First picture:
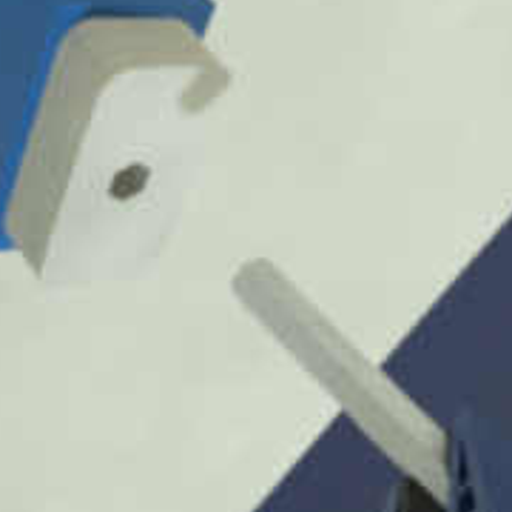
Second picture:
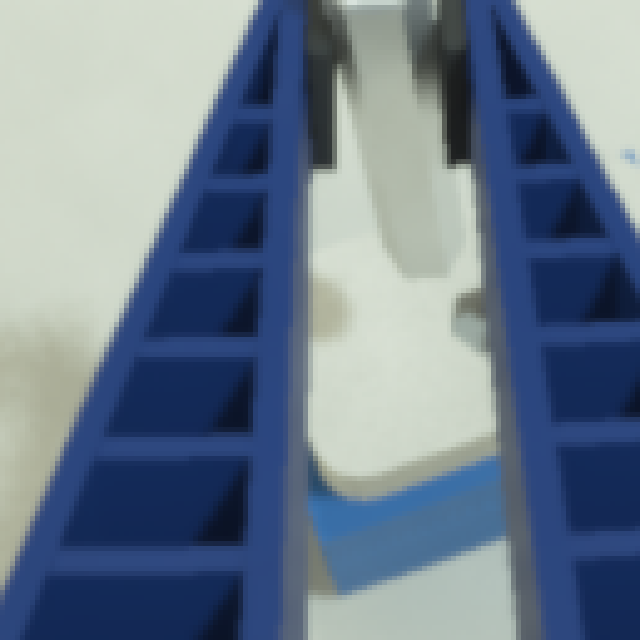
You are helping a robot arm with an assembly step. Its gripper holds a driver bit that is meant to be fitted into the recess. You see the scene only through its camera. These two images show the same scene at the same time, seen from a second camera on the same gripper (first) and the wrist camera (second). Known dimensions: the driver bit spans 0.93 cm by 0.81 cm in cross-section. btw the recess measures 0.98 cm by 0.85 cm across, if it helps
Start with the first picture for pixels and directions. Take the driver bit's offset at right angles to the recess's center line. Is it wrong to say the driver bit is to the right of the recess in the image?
No
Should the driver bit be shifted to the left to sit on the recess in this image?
Yes
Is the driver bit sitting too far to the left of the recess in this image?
No
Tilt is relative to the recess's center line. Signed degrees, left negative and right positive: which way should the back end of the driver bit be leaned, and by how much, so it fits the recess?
-4°
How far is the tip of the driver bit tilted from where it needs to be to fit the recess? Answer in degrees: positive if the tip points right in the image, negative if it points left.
-4°
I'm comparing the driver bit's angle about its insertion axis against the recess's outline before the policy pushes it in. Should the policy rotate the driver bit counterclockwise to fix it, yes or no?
Yes.
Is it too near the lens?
Yes
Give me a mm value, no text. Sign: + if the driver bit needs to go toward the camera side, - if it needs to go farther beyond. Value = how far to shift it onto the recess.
-3.6
